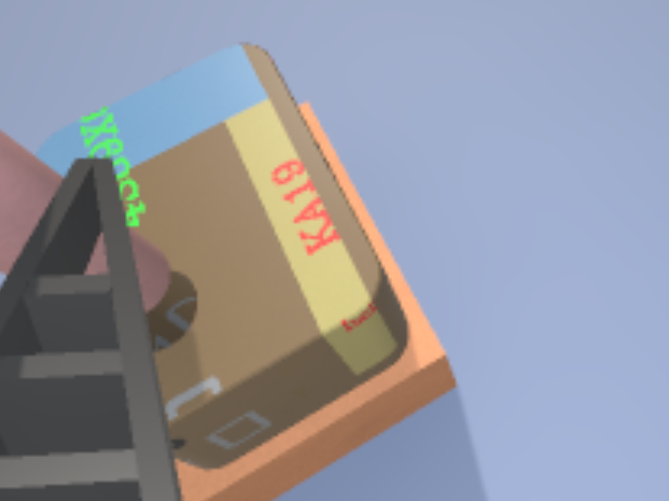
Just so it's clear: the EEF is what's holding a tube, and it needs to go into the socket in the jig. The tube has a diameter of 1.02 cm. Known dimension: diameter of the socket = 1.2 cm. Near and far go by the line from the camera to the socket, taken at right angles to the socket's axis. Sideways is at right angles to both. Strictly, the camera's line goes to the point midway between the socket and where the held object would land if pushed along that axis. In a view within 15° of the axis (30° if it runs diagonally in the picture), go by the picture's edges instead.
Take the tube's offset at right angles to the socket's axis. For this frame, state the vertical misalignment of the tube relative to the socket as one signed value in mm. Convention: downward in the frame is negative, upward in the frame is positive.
+1.3 mm
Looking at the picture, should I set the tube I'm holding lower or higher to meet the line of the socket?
lower
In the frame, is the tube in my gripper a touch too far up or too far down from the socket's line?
up
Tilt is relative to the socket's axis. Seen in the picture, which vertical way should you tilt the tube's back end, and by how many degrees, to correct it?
Up, 3°
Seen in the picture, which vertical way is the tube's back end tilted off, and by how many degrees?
Down, 3°
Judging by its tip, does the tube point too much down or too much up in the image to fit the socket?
up
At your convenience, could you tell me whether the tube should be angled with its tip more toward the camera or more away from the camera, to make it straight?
Toward
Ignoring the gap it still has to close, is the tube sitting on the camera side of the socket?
No
